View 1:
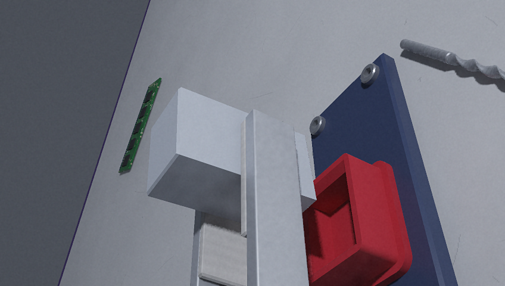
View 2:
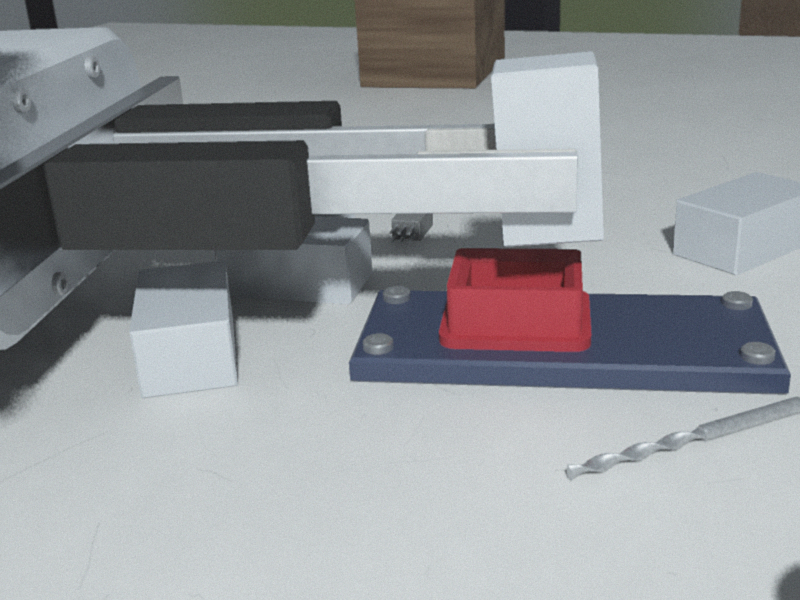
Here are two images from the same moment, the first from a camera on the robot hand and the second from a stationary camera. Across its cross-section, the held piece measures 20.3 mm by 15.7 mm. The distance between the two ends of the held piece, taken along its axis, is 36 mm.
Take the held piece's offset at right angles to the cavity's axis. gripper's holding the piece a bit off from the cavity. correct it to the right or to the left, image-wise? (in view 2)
to the left
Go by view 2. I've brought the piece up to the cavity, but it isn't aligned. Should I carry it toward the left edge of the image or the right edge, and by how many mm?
The left edge, 8 mm
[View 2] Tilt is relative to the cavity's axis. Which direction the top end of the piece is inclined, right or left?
It is inclined to the left.
